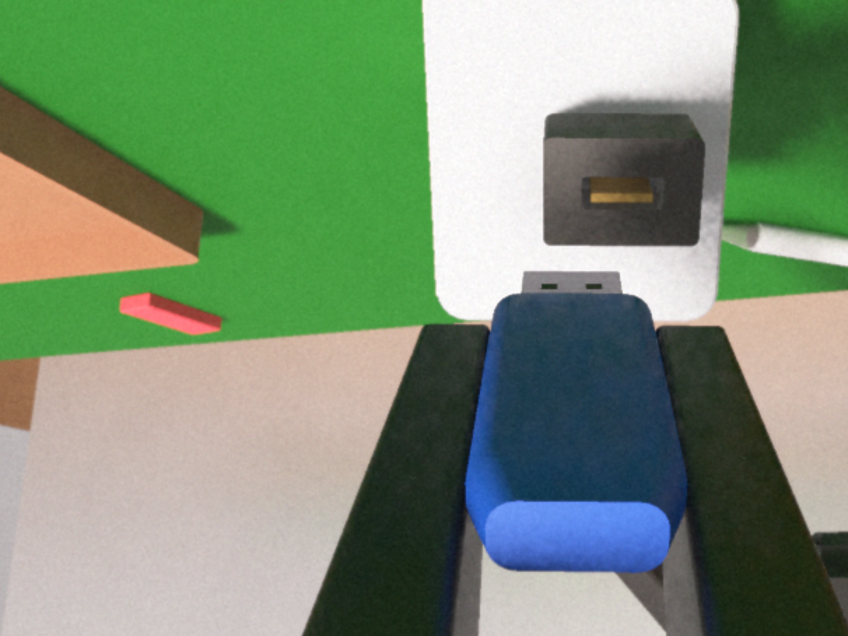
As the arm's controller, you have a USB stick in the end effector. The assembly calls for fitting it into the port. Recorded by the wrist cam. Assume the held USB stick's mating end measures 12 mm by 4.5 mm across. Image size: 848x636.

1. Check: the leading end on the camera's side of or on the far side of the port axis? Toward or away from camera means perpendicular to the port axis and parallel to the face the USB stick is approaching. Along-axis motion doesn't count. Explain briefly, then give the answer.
Leading end at (571,287), port at (622,193)
Gap along the axis ≈ 35.0 mm
Pushed straight in, it lands at (569,206)
Its miss has a component of 6.7 px away from the camera
Scale that way ≈ 6.22 px/mm
Offset = 6.7 / 6.22 = 1.1 mm
Answer: Far side
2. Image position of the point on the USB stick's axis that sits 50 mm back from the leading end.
(576,514)
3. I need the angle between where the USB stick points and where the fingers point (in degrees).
21°
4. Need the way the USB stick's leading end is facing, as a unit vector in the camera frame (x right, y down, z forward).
[0.02, -0.41, 0.91]
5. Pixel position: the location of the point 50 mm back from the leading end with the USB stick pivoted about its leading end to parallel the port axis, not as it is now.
(576,514)
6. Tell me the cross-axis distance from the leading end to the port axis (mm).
8.5 mm
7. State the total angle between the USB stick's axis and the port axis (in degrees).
0°
